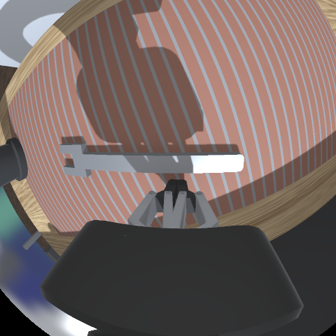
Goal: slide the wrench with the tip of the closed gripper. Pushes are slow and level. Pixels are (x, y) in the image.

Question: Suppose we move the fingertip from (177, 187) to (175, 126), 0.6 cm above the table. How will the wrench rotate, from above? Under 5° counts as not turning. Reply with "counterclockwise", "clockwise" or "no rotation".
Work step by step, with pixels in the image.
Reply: In the image, it goes mostly up.
The center of mass is at (128, 162).
The push's line passes right of the center of mass.
Pushing up, right of the center of mass, turns it counterclockwise.
Answer: counterclockwise
